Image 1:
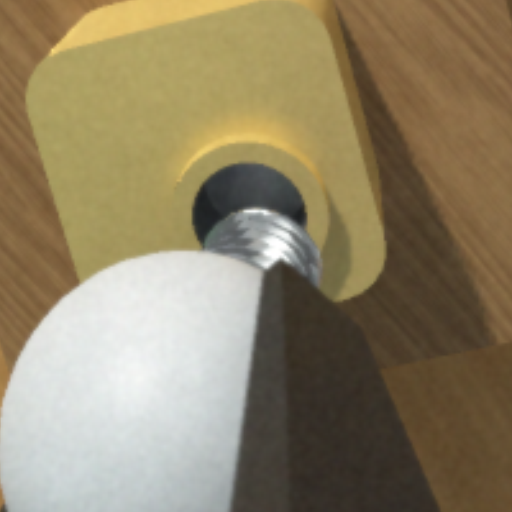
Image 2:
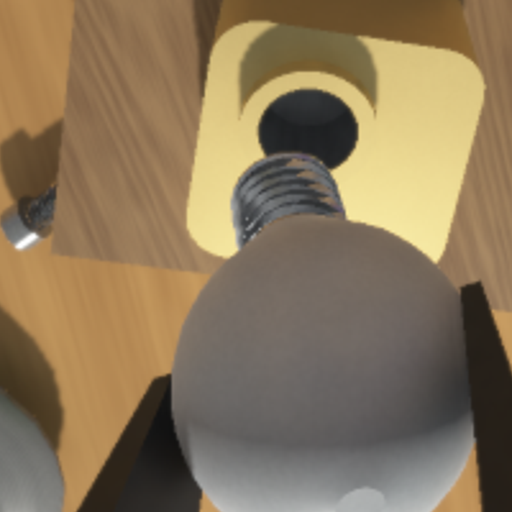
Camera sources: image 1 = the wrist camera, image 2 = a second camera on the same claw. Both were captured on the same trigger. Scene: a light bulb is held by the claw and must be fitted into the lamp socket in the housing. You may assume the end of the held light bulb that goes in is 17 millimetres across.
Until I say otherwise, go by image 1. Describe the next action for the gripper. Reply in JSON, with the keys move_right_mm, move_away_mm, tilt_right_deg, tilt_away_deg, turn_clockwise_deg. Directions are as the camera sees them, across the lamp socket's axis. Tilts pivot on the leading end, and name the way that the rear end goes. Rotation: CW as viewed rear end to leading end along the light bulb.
{"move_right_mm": -3.1, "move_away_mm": 1.8, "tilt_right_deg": 9, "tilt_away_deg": -5, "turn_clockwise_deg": 0}
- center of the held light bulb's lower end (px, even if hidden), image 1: [263, 263]
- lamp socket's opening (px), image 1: [249, 217]
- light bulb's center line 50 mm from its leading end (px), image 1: [148, 503]
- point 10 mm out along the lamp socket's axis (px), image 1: [244, 244]
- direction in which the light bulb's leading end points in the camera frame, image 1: [0.25, -0.23, 0.94]
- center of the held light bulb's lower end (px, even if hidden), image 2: [283, 195]
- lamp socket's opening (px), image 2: [308, 132]
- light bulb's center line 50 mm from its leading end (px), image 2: [346, 448]
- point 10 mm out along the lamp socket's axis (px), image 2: [307, 164]
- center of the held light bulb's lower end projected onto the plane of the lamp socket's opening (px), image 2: [287, 131]
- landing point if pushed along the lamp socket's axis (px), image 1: [271, 210]
